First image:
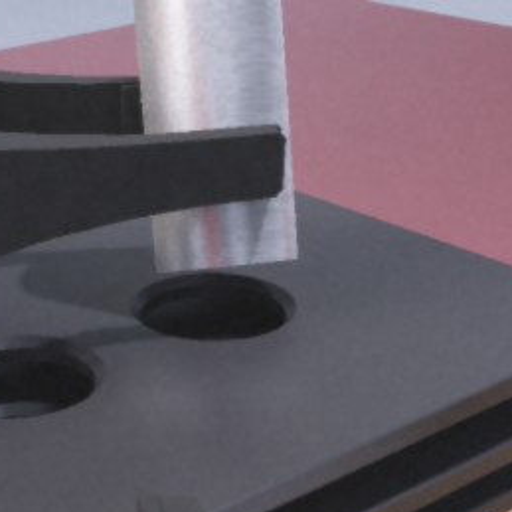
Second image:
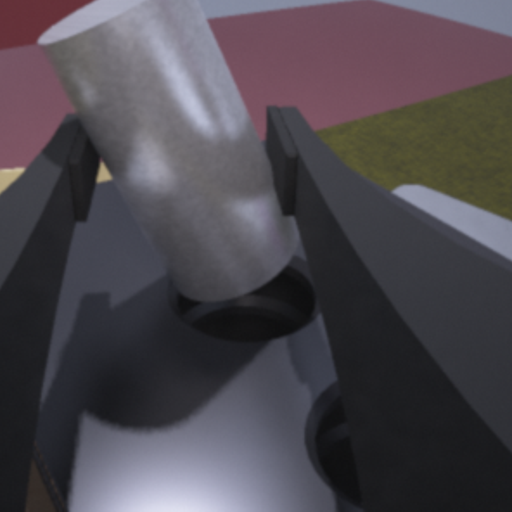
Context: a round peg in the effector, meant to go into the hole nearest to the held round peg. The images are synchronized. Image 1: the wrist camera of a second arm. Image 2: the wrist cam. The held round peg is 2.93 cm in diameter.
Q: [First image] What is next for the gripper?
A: Swing the round peg's back end 6.3° right and 22.0° closer to the camera, pivoting on its tip. Move the round peg 2.6 mm left and 3.3 mm closer to the camera. Then push it straight in.

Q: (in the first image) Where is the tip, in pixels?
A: [226, 266]

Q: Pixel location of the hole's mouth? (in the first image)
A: [212, 305]

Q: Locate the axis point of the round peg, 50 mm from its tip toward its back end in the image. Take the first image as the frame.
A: [207, 15]

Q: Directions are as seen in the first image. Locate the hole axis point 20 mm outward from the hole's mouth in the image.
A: [215, 213]

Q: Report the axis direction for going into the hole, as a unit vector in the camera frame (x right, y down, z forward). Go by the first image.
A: [0.04, 0.85, 0.53]

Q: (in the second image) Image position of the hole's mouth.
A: [247, 288]

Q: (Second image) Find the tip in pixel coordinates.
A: [234, 252]

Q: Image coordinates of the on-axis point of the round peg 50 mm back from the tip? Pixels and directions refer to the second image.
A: [130, 46]

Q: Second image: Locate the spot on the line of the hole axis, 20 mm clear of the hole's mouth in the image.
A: [249, 210]

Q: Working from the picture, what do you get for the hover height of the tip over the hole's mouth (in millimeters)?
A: 7.4 mm

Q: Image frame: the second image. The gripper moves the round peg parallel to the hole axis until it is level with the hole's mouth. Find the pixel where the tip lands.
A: [234, 280]

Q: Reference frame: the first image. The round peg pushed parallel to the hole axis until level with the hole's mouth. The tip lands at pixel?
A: [225, 298]

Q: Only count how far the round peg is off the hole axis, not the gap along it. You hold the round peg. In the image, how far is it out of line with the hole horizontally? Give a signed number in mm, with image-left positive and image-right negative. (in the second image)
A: +2.9 mm

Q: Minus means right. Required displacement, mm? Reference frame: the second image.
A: -2.9 mm
